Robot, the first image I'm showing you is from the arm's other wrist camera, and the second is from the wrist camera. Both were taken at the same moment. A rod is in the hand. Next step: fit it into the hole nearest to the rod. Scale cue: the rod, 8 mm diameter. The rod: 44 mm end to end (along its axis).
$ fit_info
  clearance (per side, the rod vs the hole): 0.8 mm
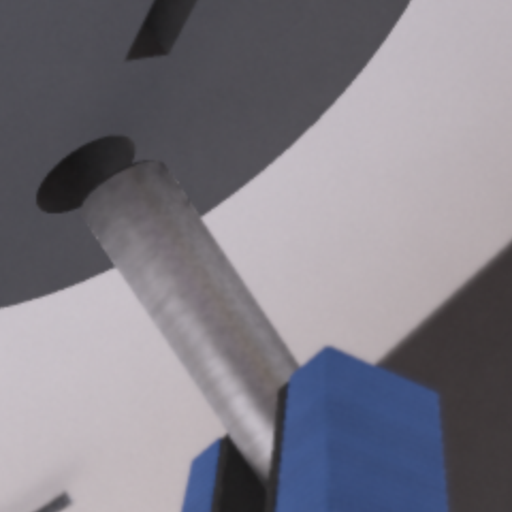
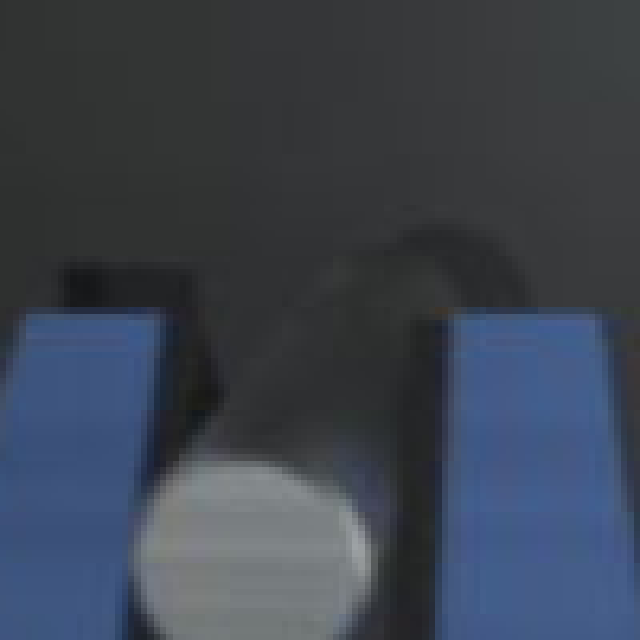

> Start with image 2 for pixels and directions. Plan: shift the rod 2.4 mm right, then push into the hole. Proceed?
No. Swing the rod's rear end 6° left, pivoting on its tip. Then make that move, and slide it straight in.
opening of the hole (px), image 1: x=87, y=175
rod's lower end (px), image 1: x=121, y=186
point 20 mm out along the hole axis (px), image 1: x=232, y=361
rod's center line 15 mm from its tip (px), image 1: x=223, y=338
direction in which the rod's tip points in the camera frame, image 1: [-0.56, -0.83, -0.02]
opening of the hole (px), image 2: x=444, y=315
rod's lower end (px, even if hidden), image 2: x=387, y=323
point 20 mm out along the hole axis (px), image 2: x=361, y=393
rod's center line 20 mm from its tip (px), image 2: x=337, y=409
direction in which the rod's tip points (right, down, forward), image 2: [0.00, -0.23, 0.97]
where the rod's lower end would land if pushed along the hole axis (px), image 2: x=400, y=312
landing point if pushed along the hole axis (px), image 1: x=97, y=156

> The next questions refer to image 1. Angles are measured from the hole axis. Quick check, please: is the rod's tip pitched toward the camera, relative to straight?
Yes

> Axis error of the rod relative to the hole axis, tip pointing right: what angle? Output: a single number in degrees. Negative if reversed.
4

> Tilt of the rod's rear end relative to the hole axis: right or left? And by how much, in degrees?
4° left
